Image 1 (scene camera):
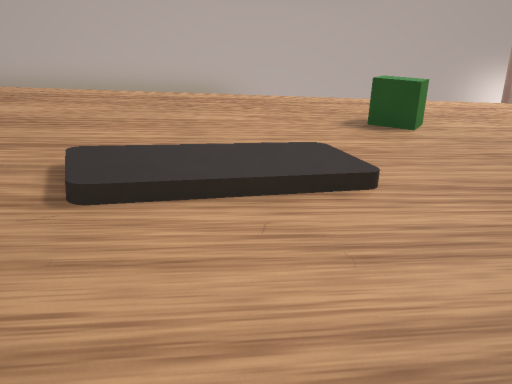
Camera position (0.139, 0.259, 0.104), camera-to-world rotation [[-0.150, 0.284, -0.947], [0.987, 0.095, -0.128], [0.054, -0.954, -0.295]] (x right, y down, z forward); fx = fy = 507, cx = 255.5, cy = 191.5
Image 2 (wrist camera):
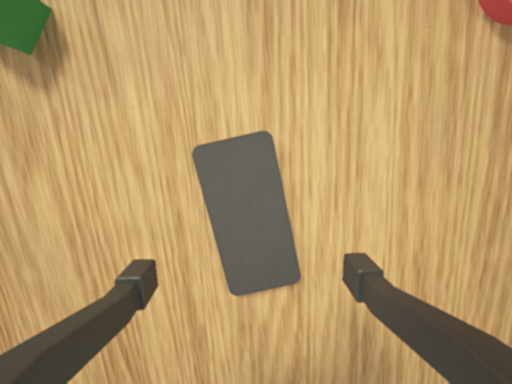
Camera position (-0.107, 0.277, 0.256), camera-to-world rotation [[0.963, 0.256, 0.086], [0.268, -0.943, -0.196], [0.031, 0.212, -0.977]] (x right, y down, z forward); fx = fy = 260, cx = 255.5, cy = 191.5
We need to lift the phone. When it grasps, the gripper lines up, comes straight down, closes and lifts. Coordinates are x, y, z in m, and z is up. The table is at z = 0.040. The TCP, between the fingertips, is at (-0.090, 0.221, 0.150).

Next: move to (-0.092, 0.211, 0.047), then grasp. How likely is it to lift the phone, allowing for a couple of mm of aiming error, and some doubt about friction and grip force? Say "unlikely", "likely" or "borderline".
borderline
